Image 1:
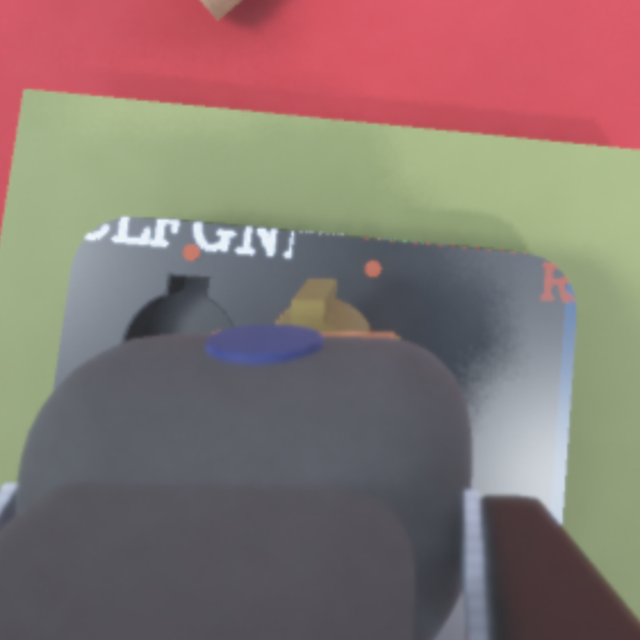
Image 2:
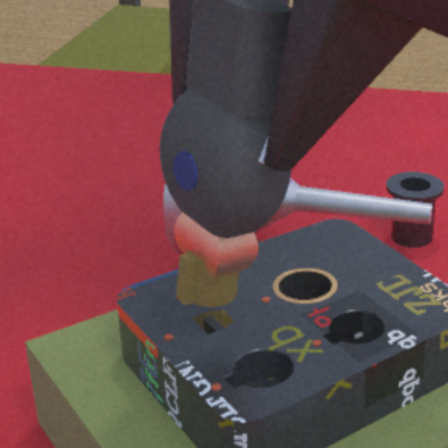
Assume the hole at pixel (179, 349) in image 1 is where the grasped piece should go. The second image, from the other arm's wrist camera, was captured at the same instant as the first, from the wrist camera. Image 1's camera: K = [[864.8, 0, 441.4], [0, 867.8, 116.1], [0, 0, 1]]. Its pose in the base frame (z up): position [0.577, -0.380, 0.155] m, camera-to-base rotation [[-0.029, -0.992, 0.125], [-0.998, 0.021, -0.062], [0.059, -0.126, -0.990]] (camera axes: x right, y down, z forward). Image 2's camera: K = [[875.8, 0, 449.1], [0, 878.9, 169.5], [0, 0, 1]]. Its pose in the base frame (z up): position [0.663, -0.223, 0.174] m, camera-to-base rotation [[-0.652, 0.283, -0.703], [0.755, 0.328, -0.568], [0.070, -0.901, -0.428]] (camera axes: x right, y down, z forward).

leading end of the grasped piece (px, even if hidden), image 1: (321,350)
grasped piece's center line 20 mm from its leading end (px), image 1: (292,413)
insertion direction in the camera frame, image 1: [-0.06, 0.13, 0.99]
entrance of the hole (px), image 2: (263,367)
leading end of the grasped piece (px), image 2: (209,293)
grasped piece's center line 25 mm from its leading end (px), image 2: (220,197)
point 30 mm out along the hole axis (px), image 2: (260,254)
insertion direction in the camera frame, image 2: [-0.07, 0.90, 0.43]
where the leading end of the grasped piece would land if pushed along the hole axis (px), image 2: (212,333)
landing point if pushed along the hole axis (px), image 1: (329,337)
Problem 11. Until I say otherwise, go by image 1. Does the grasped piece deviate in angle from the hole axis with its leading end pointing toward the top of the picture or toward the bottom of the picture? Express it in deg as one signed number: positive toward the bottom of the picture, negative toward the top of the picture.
-8
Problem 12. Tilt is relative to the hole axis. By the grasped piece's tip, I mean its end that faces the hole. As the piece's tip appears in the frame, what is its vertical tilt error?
Tip tilted up
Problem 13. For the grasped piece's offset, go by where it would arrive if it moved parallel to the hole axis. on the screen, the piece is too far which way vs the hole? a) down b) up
b
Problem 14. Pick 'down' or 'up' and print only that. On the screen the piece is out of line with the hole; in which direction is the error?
up
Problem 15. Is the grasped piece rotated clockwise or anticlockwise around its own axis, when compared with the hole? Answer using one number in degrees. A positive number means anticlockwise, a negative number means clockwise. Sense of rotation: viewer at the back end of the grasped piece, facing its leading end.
+5
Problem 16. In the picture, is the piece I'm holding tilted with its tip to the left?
No
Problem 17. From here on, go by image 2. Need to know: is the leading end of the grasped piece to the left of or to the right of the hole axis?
left
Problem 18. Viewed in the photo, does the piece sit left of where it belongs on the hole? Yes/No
Yes
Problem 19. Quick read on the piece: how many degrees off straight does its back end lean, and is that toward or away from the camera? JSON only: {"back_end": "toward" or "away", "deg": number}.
{"back_end": "away", "deg": 2}
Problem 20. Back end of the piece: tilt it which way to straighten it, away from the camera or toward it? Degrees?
Toward the camera, 2°
